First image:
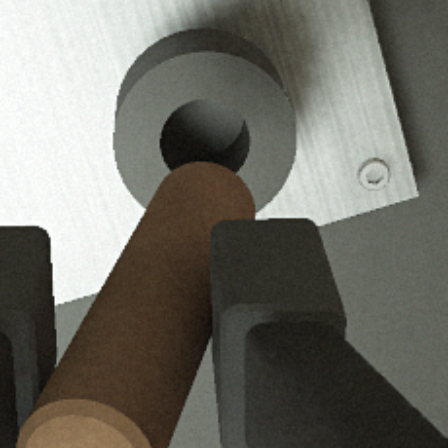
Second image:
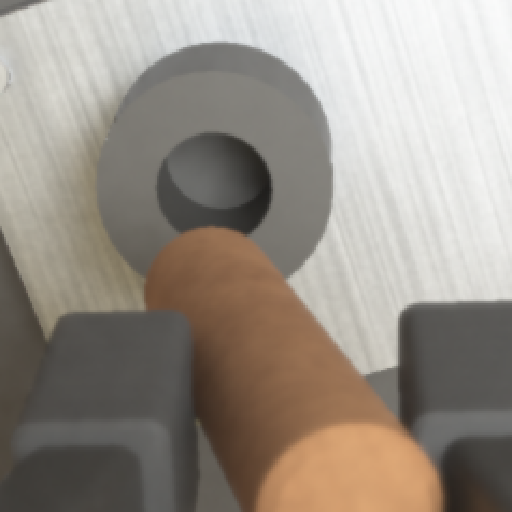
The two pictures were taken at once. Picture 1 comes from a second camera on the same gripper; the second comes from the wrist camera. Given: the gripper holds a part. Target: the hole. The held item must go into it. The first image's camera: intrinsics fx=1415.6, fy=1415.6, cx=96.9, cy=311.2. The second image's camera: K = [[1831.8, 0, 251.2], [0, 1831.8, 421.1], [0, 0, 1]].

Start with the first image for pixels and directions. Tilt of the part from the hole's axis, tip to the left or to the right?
Right
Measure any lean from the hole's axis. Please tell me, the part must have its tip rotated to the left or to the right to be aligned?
To the left.
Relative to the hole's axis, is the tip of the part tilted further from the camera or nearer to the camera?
Nearer
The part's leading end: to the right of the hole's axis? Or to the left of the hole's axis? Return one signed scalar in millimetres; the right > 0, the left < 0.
-1
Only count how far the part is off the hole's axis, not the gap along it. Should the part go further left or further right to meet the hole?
right
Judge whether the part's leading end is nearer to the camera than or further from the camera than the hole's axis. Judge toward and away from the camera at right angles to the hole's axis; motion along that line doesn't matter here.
Nearer
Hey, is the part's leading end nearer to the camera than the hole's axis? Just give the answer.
Yes
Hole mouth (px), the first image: (204, 142)
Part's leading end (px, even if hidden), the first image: (205, 207)
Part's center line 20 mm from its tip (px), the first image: (169, 283)
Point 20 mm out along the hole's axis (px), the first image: (211, 191)
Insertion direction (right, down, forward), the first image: [0.03, -0.39, 0.92]
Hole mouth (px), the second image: (214, 189)
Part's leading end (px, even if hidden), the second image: (208, 289)
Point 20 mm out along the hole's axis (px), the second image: (203, 250)
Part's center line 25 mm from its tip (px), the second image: (262, 375)
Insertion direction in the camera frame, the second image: [0.03, -0.39, 0.92]
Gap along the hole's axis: 28 mm
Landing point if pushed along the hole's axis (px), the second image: (223, 197)
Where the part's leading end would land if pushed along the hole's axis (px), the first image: (197, 136)
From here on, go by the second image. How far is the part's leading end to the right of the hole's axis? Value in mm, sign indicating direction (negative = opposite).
+1
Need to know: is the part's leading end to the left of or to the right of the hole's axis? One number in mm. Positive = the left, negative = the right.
-1
